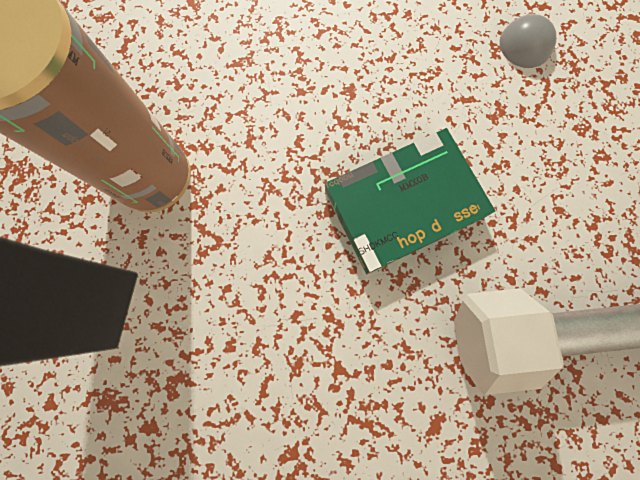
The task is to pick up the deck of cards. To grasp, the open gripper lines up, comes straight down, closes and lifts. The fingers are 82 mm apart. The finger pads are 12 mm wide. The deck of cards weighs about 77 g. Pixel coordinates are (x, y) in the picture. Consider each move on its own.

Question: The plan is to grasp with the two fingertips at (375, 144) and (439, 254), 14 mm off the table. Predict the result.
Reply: It's held firmly, and lifts cleanly.

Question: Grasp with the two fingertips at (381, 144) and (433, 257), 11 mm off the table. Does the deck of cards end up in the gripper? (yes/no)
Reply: yes

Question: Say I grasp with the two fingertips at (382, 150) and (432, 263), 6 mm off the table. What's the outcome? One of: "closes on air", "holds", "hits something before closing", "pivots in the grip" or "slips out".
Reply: holds

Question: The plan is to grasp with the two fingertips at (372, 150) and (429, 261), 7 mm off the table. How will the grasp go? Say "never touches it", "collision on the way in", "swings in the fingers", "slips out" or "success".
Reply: success

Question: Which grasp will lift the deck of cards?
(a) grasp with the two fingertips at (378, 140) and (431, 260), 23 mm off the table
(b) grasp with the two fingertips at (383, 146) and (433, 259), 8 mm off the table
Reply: (b)

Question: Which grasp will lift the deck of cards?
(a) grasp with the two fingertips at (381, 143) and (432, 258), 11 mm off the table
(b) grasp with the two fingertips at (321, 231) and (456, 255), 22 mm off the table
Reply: (a)
